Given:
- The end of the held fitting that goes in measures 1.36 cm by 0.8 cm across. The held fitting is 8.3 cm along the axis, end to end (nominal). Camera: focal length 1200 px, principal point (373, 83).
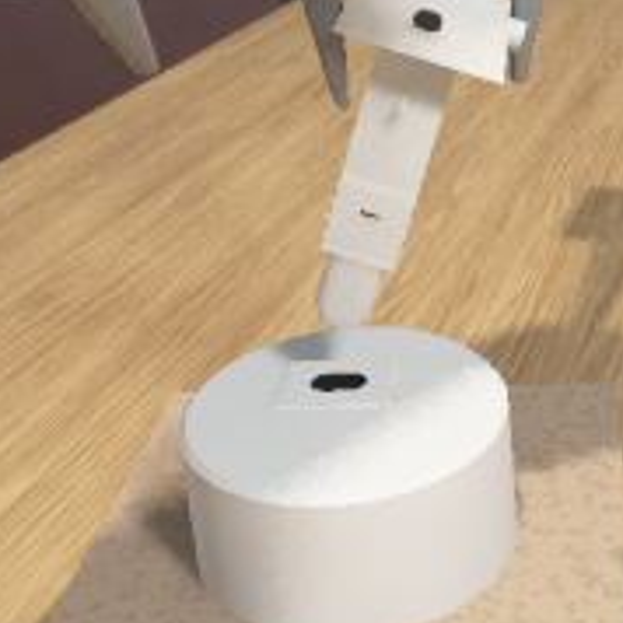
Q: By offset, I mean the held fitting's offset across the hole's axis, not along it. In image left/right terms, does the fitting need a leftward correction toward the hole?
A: Yes

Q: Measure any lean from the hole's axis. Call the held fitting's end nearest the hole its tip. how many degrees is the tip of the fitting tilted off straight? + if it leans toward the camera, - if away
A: -6°

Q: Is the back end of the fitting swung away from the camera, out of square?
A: No

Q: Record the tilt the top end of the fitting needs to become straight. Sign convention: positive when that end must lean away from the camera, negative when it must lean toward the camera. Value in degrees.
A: 6°

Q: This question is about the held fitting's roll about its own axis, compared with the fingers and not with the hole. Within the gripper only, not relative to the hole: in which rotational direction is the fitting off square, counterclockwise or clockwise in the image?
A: Clockwise

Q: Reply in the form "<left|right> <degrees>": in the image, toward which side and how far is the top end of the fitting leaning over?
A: right 20
